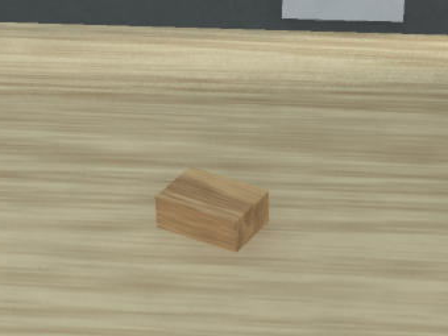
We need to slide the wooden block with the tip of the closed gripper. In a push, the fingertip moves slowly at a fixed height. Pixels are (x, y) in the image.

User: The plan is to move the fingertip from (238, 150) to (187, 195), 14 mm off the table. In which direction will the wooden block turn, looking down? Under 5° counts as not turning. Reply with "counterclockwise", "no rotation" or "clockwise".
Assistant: counterclockwise
